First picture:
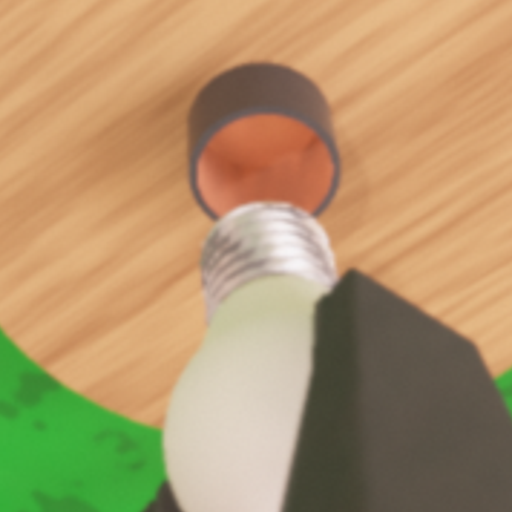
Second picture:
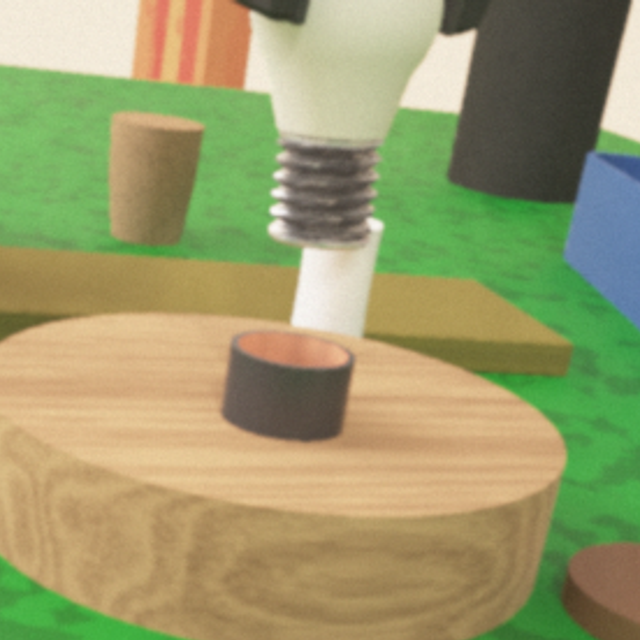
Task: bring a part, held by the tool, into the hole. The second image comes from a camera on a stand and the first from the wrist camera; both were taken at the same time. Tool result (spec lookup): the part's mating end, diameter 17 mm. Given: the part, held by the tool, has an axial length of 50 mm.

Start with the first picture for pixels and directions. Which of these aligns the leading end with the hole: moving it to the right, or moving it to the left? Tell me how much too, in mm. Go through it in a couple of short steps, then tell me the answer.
Leading end at x=264, y=254, hole at x=265, y=174
Gap along the axis ≈ 18.5 mm
Pushed straight in, it lands at x=256, y=177
Its miss has a component of 9.5 px to the left
Scale that way ≈ 7.27 px/mm
Offset = 9.5 / 7.27 = 1.3 mm
Answer: right, 1.3 mm
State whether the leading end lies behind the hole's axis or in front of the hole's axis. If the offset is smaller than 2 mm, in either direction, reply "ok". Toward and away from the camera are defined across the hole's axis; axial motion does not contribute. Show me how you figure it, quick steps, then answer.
The first picture: leading end at x=264, y=254, hole at x=265, y=174
The second picture: leading end at x=319, y=239, hole at x=293, y=349
Let g be the gap along the axis, d the offset away from the first picture's camera, and s the offset to the right in the first picture
s ≈ -1.3 mm
In the first picture it looks 10.1 mm out along the axis: 0.53 g + 0.85 d + 0.01 s = 10.1
In the second picture it looks 17.9 mm out along the axis: 0.96 g + 0.27 d + 0.04 s = 17.9
Solving: g = 18.6 mm, d = 0.3 mm
Answer: ok
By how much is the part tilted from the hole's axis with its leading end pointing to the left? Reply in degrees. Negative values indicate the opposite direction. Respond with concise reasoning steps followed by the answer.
Leading end at x=264, y=254
30 mm back along its center line: x=293, y=407
If it were straight, that would be at x=280, y=411
The difference has a component of 13.5 px to the right
At about 9.07 px/mm, that's 13.5 / 9.07 = 1.5 mm
Its back end leans asin(1.5 / 30) = 3° that way, so its leading end points to the left
Answer: 3
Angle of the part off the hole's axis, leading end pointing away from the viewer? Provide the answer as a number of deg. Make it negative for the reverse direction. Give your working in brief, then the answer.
If it were straight, the part would be seen about 35° from end-on
It's seen about 35° from end-on
Its back end leans 35 - 35 = 0°
Answer: 0
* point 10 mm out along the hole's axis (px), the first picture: x=269, y=214
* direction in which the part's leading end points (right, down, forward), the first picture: [-0.14, -0.61, 0.78]
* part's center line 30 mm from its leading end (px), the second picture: x=341, y=42
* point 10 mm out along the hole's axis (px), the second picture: x=302, y=290
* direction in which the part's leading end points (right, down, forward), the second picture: [-0.07, 0.91, 0.42]
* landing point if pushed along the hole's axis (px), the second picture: x=301, y=350
